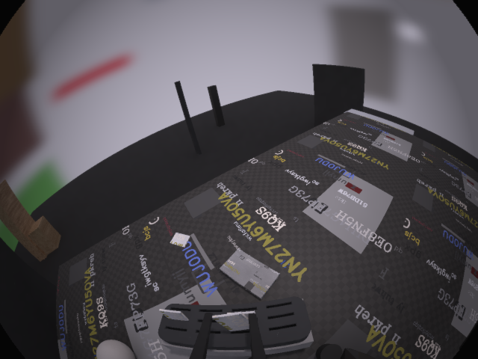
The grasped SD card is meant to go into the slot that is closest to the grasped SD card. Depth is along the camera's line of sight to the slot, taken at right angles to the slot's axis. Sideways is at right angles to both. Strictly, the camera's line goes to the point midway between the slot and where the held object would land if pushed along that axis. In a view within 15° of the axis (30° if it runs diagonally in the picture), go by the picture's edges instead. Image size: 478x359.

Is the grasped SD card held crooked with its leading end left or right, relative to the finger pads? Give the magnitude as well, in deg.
25 degrees right
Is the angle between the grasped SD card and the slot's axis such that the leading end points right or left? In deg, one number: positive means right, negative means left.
11
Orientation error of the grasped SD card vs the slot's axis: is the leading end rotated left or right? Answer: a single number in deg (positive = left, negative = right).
-11
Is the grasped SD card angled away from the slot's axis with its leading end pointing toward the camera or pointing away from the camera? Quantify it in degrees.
9 degrees toward
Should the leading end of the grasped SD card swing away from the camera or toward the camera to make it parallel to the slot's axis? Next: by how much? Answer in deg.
9 degrees away
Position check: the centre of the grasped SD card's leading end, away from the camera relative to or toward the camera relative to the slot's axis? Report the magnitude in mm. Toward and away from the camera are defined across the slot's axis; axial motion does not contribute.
1.0 mm toward
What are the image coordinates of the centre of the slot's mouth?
[244, 331]
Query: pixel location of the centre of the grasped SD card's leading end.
[243, 328]
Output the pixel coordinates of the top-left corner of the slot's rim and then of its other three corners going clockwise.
[231, 331], [257, 329], [257, 331], [231, 333]
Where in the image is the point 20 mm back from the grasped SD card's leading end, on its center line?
[233, 320]
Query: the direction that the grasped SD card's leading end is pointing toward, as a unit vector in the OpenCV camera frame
[0.41, 0.86, 0.29]
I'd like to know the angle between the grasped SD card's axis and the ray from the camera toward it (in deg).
31
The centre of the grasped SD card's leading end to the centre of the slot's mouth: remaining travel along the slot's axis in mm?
Can't tell exactly from this far: probably 0 to 18 mm. A closer look would settle it.
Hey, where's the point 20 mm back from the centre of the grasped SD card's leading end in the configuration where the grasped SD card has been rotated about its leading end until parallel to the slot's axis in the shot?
[239, 321]
